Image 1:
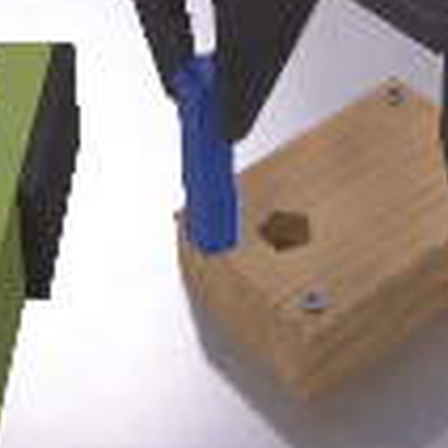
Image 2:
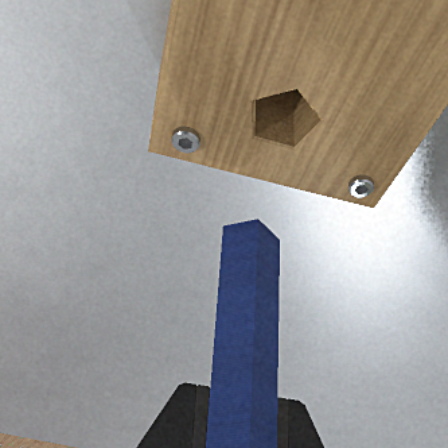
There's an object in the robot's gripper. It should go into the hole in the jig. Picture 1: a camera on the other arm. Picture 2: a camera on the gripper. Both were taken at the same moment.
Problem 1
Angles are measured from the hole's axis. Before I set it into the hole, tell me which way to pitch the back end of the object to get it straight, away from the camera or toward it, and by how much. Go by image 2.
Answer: Away from the camera by 3°
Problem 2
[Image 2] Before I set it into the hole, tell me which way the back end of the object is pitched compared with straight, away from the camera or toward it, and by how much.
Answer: Toward the camera by 3°
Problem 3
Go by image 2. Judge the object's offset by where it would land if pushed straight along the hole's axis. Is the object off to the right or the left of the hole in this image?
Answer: The left
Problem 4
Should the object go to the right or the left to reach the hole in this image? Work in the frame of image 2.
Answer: The right
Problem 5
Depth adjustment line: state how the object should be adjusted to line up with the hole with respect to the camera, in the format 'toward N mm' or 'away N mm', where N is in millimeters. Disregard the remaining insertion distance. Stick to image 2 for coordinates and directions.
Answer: toward 17 mm
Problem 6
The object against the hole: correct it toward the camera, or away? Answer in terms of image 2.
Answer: toward the camera
